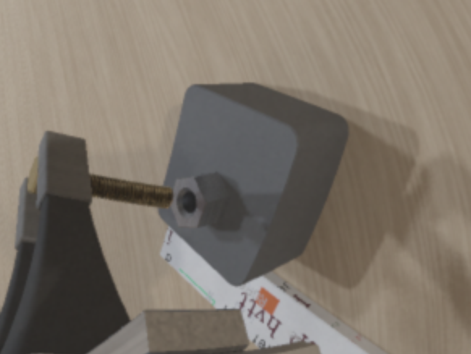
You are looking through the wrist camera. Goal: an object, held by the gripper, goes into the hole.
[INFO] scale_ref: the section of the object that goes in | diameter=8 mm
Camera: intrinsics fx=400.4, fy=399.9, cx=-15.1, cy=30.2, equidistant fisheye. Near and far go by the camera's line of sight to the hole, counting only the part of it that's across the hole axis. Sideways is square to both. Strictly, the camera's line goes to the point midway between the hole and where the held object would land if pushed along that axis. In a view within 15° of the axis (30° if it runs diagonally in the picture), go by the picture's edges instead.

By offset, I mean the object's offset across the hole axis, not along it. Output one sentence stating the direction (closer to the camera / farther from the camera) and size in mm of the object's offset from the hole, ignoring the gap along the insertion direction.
The object is 2.1 mm closer to the camera.

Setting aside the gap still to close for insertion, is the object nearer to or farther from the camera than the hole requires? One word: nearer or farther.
nearer

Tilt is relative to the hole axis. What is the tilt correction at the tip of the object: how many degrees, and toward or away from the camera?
6° away from the camera

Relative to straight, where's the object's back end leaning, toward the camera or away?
It's leaning away from the camera.

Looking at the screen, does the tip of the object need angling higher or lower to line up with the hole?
Higher
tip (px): [168, 198]
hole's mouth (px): [186, 202]
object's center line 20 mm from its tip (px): [117, 190]
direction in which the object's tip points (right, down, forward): [0.97, 0.26, -0.01]
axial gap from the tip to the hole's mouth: 9.7 mm
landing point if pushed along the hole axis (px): [188, 193]
